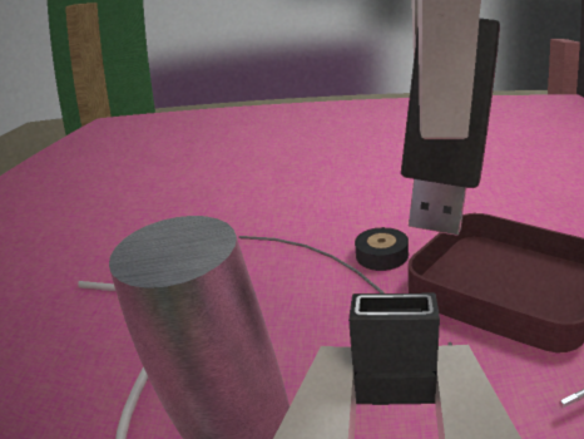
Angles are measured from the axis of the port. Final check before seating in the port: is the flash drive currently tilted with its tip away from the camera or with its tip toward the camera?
It is tilted with its tip 6° toward the camera.

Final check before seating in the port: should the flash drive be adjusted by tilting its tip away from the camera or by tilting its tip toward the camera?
It should be adjusted by tilting its tip 6° away from the camera.

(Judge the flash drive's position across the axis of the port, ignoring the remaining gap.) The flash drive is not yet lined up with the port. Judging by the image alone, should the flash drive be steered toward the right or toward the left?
Toward the left

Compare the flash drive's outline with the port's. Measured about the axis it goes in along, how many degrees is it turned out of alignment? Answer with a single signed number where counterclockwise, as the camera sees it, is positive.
-16 degrees

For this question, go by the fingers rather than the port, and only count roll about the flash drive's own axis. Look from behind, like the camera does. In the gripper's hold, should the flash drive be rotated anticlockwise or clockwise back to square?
It should be rotated anticlockwise by 16 degrees.

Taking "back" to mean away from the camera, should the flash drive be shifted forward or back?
forward

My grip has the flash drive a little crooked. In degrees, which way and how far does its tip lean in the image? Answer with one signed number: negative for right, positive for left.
6°
